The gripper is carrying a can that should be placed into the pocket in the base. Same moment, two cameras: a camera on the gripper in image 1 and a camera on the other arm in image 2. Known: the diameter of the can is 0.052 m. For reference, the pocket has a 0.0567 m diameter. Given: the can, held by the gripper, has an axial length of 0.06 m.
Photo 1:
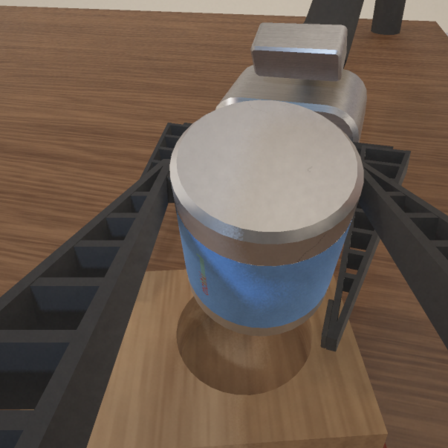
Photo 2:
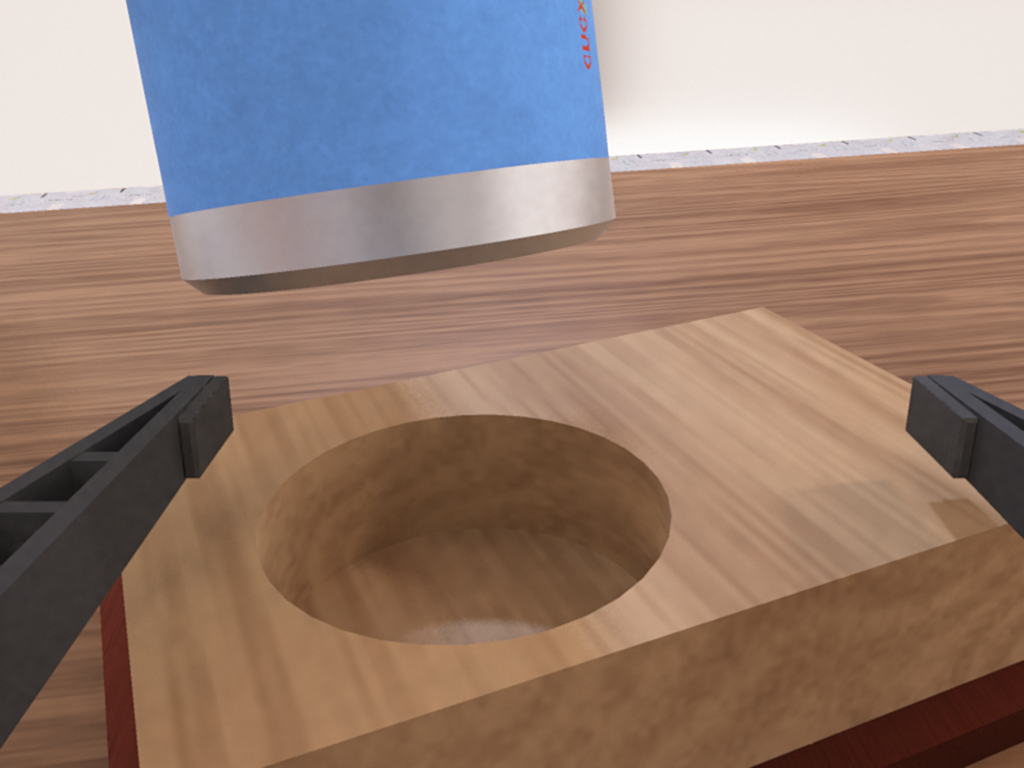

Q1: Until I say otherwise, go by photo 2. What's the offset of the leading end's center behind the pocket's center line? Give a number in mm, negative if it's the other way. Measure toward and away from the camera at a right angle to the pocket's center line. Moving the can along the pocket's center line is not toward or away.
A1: -0.3
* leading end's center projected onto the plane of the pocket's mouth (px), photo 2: [427, 512]
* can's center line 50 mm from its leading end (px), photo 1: [264, 180]
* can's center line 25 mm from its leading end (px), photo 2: [372, 49]
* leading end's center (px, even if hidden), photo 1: [257, 267]
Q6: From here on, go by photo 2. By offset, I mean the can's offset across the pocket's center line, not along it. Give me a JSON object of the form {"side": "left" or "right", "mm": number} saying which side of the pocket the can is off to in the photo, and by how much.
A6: {"side": "left", "mm": 5.2}
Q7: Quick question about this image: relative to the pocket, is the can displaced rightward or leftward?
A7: It's displaced leftward.
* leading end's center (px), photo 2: [405, 262]
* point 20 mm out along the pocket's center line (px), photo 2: [455, 377]
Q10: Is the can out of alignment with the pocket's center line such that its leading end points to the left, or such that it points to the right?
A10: right
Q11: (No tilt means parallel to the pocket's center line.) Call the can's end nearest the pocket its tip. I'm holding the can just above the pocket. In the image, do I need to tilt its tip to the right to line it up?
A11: No
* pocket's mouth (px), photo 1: [244, 327]
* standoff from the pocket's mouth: 36.1 mm
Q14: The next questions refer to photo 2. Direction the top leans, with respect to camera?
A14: Away from the camera.
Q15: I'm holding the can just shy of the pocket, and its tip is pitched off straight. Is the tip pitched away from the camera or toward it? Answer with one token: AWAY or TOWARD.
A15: TOWARD
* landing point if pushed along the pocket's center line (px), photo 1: [256, 329]
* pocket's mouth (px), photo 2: [464, 508]
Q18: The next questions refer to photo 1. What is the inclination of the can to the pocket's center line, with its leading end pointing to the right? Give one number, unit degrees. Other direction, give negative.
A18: -1.2
